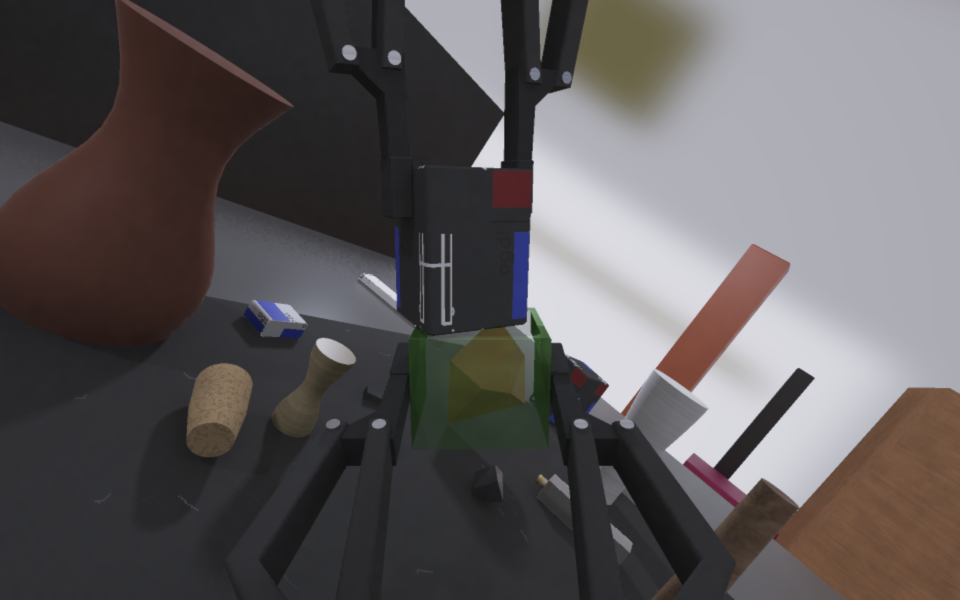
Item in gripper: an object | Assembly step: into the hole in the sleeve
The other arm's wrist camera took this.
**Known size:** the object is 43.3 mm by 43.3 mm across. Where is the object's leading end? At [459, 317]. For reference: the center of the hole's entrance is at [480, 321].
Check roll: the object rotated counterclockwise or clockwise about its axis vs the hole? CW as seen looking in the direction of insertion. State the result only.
counterclockwise
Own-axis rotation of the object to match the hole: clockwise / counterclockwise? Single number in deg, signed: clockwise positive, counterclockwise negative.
26
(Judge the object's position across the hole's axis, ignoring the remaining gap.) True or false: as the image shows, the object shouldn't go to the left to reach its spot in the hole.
True
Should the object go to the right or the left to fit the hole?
It should go to the right.
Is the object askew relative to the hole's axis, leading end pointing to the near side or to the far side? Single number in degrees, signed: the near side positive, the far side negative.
-1
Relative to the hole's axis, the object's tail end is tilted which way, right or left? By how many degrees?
right, 1°
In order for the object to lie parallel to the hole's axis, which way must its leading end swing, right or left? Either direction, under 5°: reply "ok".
ok
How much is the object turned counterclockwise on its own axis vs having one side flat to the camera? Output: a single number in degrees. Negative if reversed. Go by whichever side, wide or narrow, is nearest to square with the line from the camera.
24
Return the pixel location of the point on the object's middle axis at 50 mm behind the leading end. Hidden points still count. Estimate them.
[459, 197]
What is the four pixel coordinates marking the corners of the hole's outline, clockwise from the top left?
[430, 308], [529, 308], [542, 336], [417, 336]
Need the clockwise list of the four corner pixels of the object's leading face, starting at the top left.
[397, 311], [481, 302], [526, 324], [430, 336]
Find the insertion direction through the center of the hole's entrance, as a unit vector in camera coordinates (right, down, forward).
[0.00, 0.98, 0.20]
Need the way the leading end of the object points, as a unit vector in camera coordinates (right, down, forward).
[-0.01, 0.98, 0.22]
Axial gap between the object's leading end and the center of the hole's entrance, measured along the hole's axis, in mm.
2 mm
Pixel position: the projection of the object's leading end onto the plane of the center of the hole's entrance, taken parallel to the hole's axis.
[459, 322]
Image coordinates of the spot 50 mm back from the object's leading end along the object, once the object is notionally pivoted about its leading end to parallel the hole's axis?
[458, 197]
